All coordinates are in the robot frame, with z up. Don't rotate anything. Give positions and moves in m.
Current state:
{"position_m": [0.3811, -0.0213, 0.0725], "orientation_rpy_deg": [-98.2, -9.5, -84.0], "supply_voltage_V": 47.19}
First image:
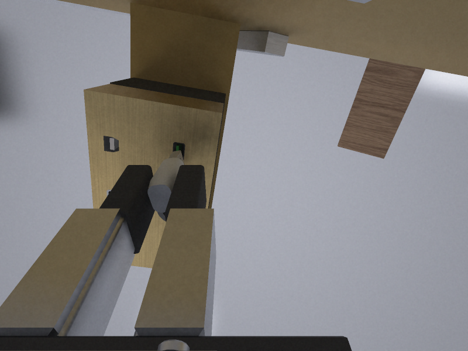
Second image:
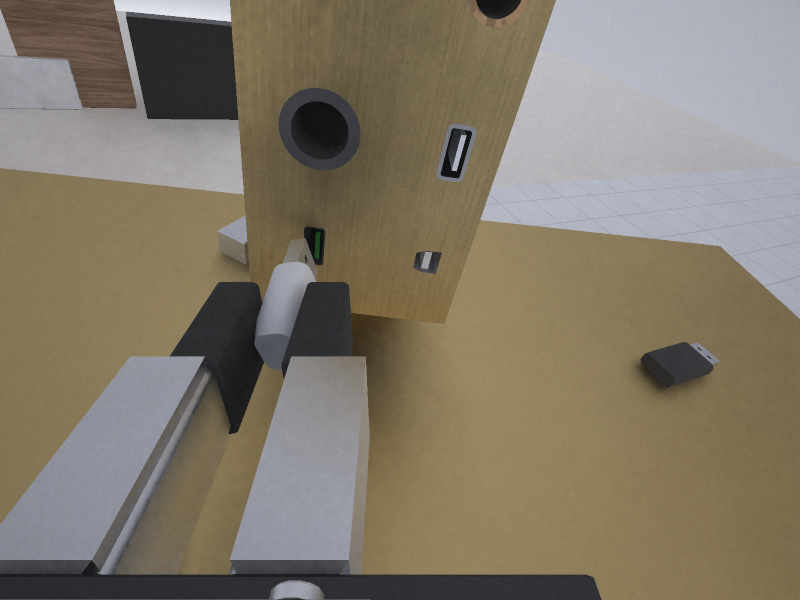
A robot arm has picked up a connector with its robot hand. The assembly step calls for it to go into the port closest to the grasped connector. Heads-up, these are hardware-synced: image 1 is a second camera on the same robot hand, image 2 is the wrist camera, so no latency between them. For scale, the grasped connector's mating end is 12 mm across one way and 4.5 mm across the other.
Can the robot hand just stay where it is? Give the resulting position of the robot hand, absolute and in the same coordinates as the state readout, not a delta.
[0.3811, -0.0213, 0.0725]
